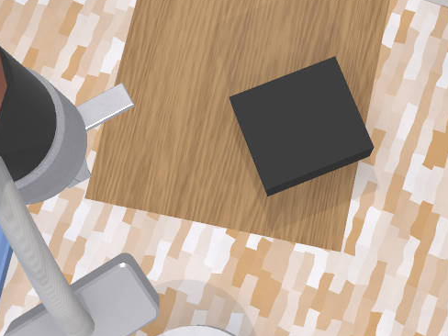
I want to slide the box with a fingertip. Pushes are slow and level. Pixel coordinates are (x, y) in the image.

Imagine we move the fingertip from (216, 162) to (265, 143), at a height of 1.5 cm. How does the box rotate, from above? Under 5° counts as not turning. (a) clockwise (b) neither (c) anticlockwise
b
